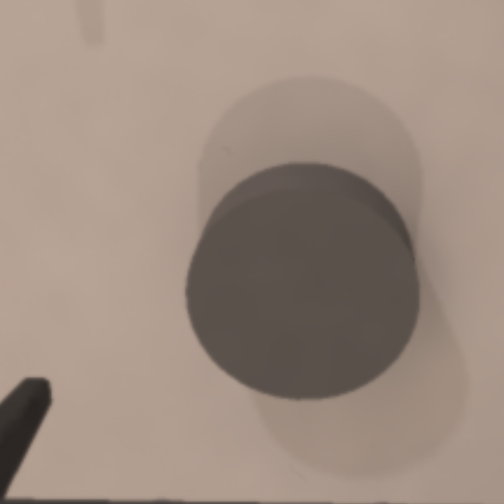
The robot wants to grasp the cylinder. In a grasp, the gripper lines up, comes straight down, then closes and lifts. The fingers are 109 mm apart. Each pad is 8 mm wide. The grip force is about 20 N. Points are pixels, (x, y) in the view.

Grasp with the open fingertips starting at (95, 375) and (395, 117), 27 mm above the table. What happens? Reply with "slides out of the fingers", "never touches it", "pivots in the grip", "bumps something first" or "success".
never touches it
